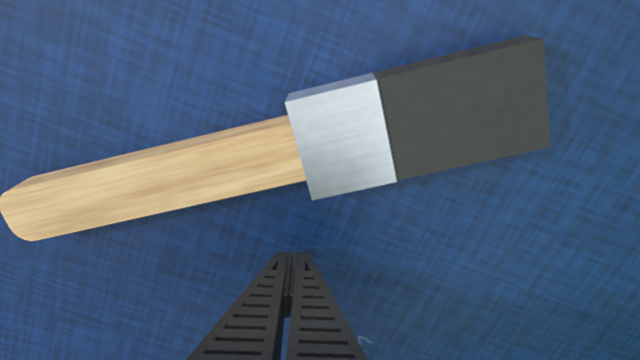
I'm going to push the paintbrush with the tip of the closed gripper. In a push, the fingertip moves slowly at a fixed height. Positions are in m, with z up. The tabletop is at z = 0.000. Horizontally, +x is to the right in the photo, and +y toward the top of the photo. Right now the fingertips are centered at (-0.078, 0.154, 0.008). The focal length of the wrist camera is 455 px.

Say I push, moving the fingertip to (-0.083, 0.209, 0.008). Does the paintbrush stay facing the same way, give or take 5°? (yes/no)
no
